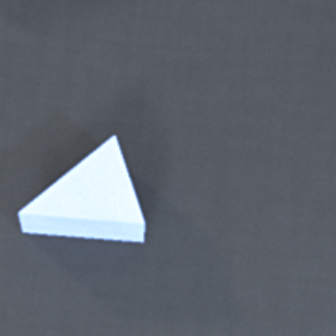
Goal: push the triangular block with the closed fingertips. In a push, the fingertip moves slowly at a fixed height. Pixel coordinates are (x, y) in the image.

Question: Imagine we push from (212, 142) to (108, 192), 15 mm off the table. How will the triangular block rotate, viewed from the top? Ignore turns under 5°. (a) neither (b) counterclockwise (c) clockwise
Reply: a

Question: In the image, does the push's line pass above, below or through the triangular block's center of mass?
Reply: Through it

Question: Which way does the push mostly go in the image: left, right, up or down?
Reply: left
